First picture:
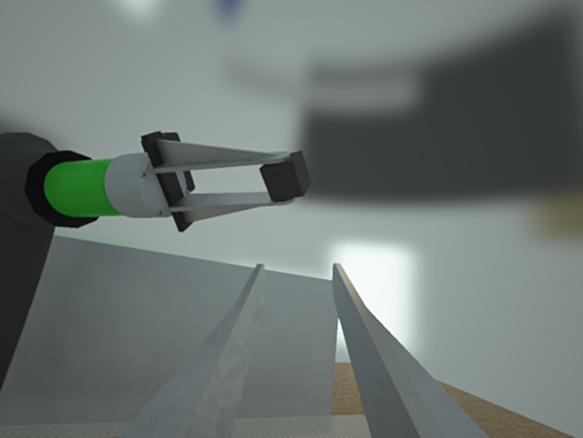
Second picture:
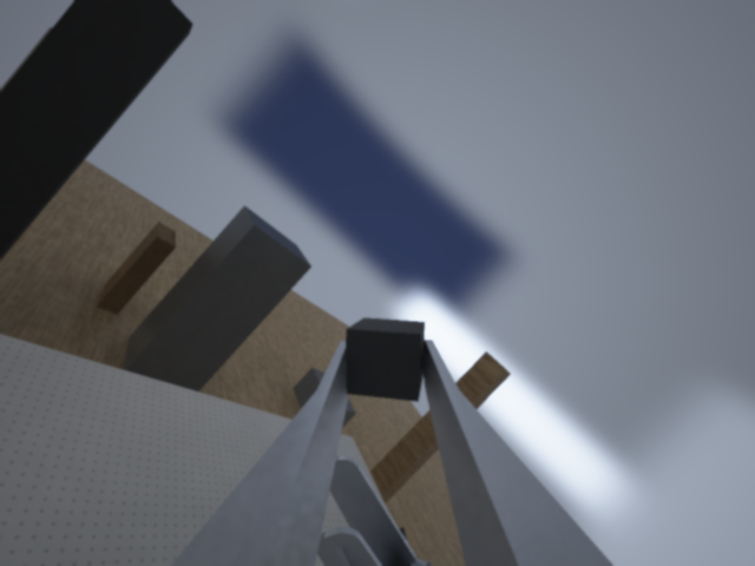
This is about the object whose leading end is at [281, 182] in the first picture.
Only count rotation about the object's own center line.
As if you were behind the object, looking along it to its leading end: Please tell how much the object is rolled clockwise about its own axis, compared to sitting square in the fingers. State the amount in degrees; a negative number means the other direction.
10

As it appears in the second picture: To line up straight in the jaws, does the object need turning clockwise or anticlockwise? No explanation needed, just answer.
Anticlockwise

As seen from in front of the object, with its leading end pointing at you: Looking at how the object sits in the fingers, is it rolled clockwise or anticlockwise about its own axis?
Anticlockwise
